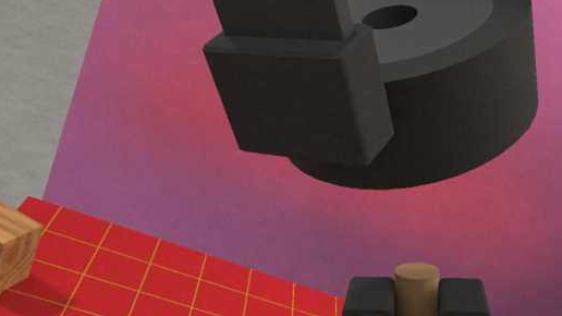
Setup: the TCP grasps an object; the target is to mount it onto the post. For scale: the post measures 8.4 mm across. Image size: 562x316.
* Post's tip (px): (416, 270)
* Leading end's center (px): (408, 115)
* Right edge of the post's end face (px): (438, 270)
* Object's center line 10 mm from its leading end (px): (398, 62)
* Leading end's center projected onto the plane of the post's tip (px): (407, 280)
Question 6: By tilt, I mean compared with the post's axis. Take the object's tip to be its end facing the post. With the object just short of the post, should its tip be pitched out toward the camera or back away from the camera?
Out toward the camera
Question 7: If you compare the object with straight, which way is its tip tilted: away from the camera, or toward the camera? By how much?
Away from the camera, 20 degrees
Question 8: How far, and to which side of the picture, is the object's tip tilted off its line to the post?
10° to the right
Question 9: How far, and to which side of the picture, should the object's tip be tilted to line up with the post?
10° to the left
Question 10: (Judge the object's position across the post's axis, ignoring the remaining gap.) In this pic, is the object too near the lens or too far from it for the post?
Too near
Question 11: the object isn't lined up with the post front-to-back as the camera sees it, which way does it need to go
back, away from the camera
